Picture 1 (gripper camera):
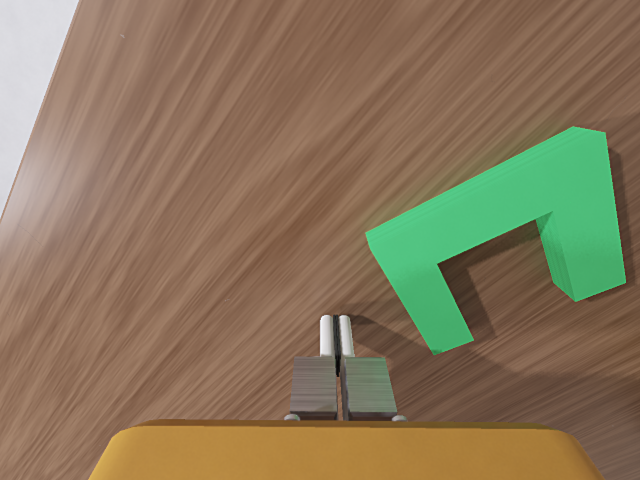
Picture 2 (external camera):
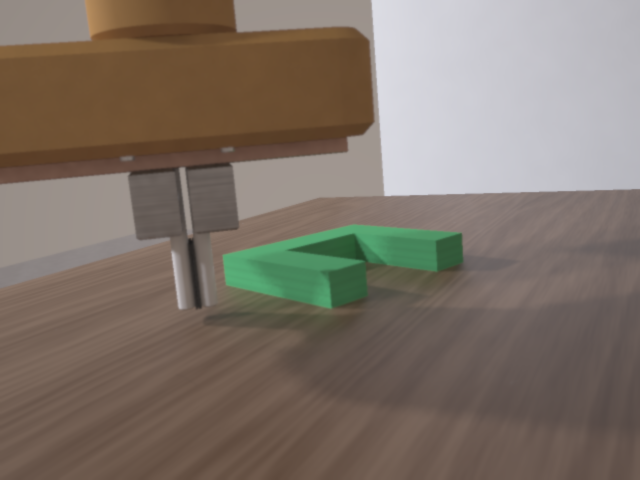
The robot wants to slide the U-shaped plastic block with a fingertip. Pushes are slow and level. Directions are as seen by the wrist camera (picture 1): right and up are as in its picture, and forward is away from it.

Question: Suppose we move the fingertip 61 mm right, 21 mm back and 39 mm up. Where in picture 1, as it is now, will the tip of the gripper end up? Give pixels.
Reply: (473, 250)

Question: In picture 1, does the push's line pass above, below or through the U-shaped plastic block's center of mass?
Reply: Through it

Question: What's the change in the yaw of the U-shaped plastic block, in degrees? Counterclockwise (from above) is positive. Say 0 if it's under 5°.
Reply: 0
